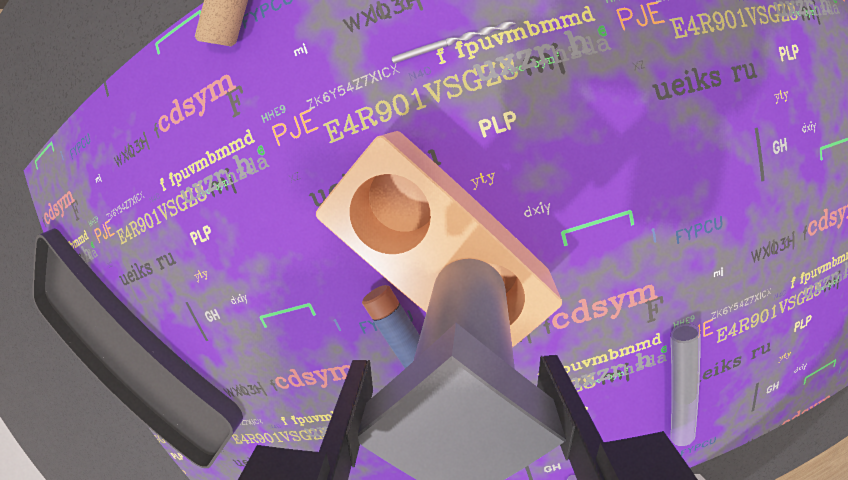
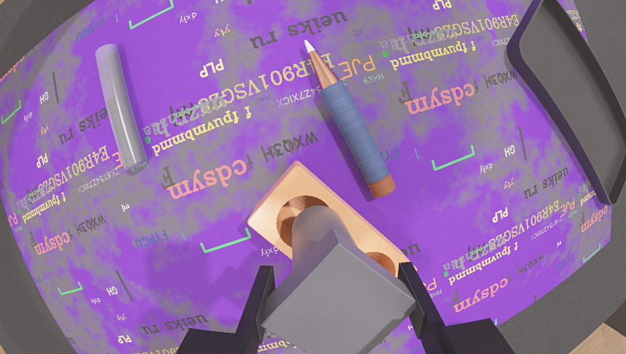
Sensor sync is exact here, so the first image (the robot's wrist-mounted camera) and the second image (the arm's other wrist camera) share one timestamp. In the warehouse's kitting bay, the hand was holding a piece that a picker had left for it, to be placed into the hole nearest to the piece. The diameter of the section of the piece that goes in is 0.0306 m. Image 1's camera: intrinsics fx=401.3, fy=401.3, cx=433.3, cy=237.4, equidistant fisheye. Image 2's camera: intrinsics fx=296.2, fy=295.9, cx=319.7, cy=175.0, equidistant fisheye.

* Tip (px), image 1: (469, 292)
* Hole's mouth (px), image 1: (485, 300)
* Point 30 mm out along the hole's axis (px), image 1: (487, 337)
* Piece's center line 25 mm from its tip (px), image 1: (467, 321)
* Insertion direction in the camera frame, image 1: [0.10, -0.31, 0.95]
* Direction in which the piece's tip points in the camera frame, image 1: [0.11, -0.30, 0.95]
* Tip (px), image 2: (318, 230)
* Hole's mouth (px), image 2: (305, 223)
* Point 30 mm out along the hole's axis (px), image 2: (307, 242)
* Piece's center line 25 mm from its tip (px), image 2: (322, 246)
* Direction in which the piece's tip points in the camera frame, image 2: [-0.10, -0.14, 0.98]
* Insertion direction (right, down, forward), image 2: [-0.09, -0.14, 0.99]
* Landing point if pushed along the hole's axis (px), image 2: (317, 230)
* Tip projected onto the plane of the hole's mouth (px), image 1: (469, 291)
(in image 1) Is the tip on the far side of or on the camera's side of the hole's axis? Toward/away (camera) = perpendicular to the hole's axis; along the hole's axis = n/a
Camera's side
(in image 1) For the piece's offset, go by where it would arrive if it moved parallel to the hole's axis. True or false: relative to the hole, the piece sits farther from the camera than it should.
False
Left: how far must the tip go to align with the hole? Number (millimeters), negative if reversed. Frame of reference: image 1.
-7
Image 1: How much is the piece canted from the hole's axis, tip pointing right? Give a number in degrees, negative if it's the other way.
0.6
